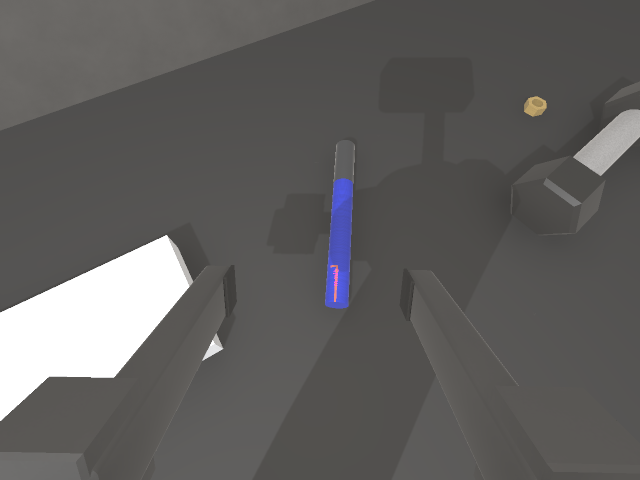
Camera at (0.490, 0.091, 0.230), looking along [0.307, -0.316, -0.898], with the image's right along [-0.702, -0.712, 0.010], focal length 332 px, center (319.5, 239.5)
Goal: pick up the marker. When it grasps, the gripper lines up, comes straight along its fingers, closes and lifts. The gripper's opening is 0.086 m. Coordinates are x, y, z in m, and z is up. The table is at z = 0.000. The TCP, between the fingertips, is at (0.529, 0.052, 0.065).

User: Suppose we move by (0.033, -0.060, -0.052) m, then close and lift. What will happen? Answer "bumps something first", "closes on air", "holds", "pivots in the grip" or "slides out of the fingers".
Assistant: holds

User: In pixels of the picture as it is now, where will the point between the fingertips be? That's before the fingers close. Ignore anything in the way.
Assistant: (344, 223)
